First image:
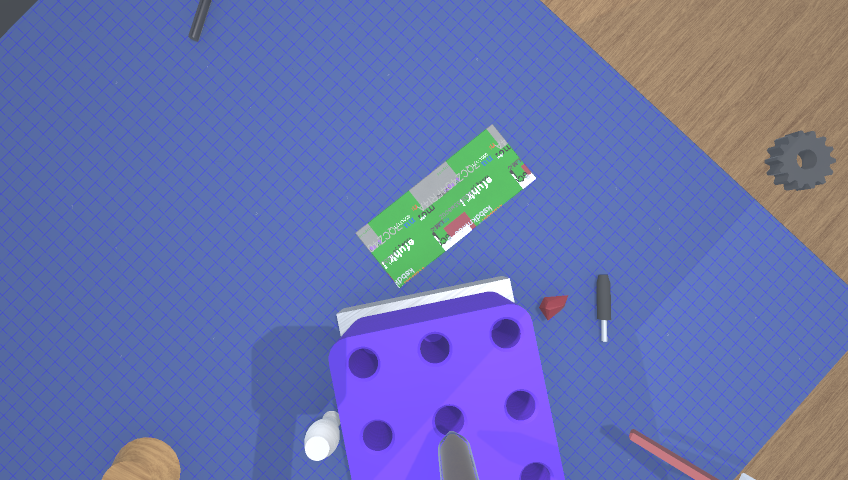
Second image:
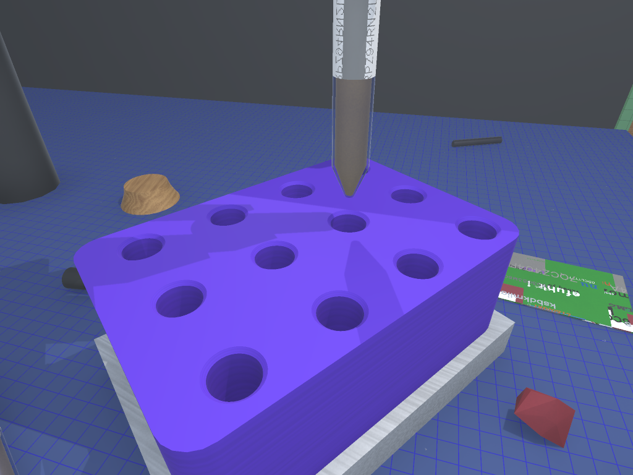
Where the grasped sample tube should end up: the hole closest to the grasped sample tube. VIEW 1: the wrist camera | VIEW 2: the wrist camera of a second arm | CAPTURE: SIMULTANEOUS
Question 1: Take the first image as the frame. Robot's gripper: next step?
It's lined up and straight, so guide it straight in.
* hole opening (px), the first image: [449, 422]
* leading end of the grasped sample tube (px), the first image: [451, 434]
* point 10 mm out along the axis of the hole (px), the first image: [451, 431]
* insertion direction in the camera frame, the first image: [-0.01, 0.02, 1.00]
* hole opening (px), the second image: [348, 220]
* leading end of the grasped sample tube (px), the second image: [349, 195]
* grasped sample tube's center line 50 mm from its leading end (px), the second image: [353, 80]
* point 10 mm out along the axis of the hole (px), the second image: [349, 202]
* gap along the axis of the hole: 13.3 mm
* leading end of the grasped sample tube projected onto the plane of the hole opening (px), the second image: [348, 220]
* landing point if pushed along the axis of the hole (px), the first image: [449, 422]
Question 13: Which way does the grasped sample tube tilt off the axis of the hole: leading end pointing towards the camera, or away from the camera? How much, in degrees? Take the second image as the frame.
0°
